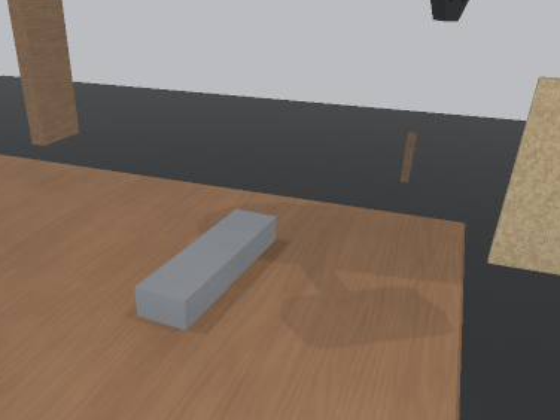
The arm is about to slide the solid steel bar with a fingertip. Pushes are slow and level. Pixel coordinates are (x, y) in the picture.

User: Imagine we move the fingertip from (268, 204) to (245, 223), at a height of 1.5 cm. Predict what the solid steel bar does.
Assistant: It slides along with almost no turn.
